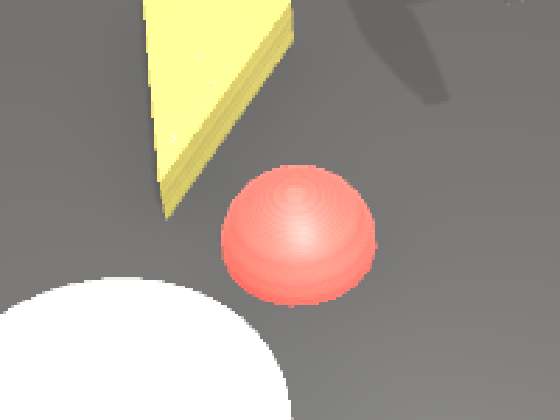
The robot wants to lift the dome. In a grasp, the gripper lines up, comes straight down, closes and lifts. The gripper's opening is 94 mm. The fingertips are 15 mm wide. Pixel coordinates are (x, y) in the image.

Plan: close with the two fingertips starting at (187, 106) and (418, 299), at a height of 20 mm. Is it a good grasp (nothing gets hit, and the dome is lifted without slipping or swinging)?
No
